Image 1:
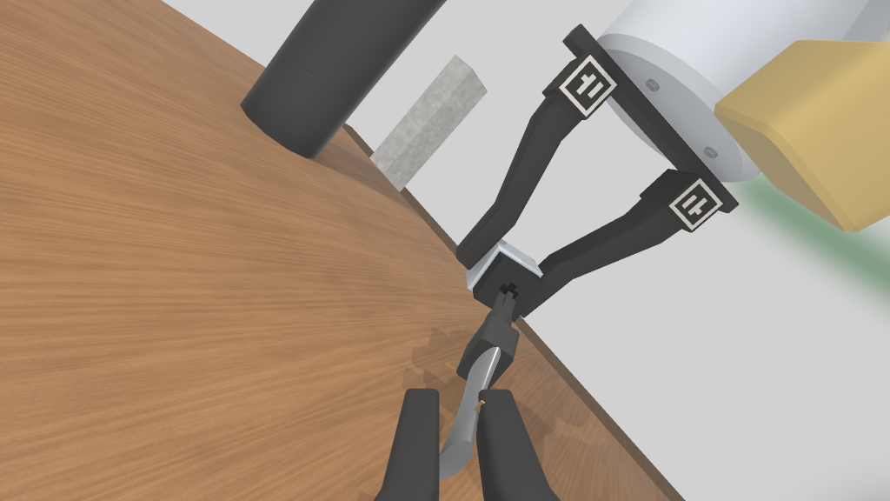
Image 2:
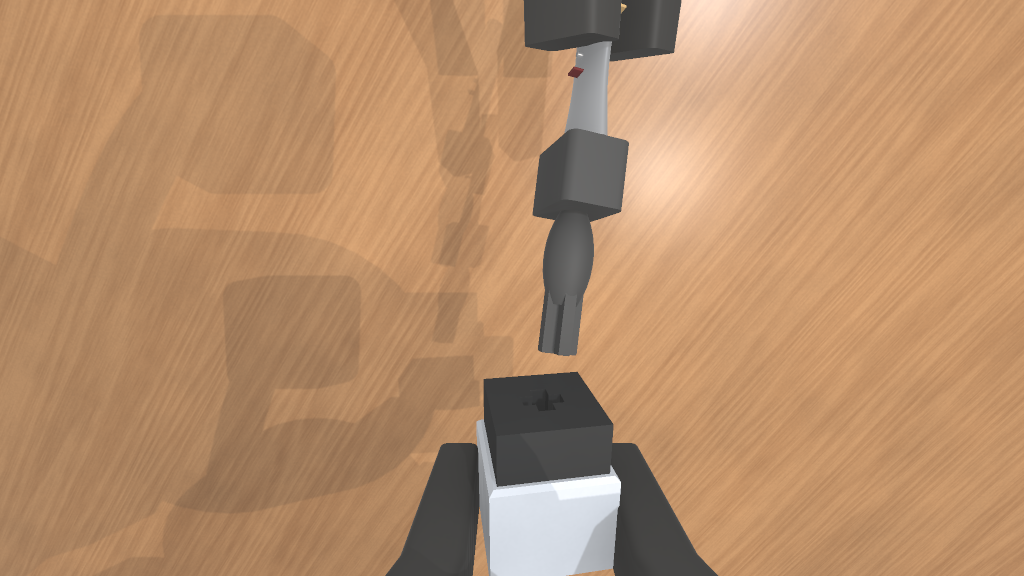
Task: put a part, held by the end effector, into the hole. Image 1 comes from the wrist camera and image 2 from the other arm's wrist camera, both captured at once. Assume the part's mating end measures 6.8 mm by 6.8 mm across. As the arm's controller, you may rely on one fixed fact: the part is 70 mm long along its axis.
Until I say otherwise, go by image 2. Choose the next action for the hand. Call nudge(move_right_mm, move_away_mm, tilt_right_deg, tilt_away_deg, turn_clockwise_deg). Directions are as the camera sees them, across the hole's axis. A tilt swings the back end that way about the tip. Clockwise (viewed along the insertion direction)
nudge(-2.5, -0.7, -5, -19, 5)

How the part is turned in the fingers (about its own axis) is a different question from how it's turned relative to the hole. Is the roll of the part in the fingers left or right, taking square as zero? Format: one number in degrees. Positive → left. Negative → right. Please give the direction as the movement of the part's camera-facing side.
25
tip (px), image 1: (506, 298)
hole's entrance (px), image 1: (508, 291)
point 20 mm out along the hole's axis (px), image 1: (516, 314)
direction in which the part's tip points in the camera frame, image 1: [0.31, -0.42, 0.85]
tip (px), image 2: (556, 353)
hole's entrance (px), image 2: (542, 399)
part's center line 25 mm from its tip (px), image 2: (572, 219)
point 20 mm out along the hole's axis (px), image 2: (544, 298)
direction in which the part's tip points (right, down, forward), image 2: [-0.12, 0.99, -0.04]
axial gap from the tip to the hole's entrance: 9.3 mm
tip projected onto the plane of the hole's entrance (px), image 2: (555, 398)
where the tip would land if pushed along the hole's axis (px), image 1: (503, 288)

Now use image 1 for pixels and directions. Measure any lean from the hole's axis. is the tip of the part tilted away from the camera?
no

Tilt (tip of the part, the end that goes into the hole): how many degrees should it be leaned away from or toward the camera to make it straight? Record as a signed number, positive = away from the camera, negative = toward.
2°
